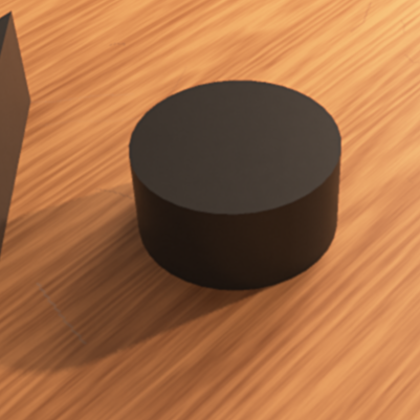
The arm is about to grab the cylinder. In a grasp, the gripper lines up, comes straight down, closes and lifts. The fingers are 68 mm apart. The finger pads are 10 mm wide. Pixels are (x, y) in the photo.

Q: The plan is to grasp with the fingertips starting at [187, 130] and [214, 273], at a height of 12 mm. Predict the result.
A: It's held firmly, and lifts cleanly.
